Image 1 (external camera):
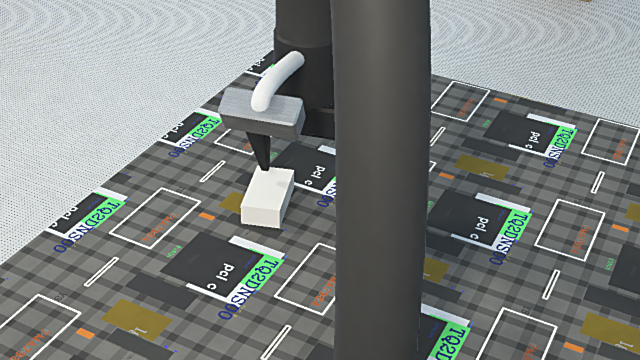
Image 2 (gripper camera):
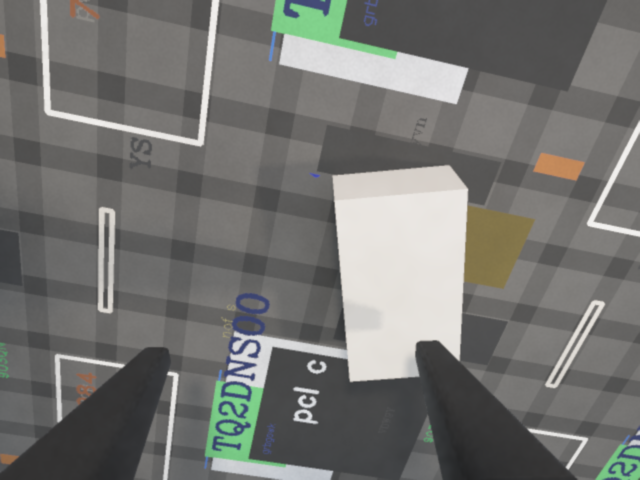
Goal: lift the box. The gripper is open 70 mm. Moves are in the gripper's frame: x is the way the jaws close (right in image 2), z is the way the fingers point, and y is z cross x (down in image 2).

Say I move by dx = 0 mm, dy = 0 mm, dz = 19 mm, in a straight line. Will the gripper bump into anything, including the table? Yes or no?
Yes

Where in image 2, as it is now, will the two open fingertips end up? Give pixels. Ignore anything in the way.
[186, 315] and [404, 310]

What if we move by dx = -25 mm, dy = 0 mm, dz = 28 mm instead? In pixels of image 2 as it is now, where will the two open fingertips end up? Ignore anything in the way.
[119, 302] and [327, 297]

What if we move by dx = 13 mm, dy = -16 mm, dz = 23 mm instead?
[224, 263] and [448, 258]
